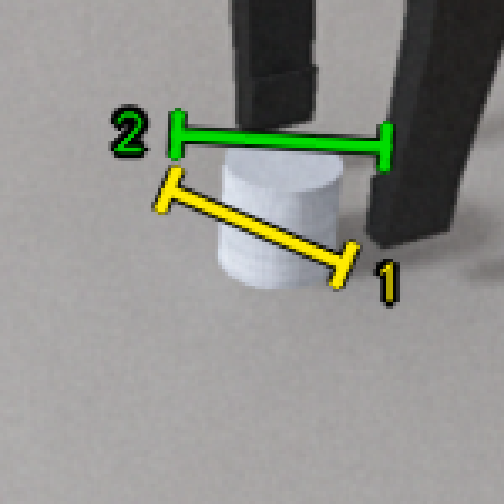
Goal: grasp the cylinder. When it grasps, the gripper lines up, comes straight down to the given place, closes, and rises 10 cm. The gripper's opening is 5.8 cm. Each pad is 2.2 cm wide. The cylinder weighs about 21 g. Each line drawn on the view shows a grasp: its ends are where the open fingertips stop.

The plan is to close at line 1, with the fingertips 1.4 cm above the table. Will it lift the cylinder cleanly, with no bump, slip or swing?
Yes.
